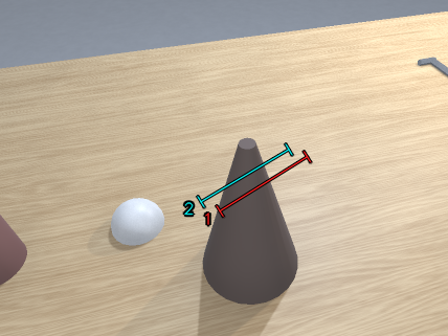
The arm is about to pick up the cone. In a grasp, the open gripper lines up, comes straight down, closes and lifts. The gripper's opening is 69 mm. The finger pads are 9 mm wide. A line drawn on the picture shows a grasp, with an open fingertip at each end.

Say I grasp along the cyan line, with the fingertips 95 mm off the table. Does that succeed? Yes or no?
Yes
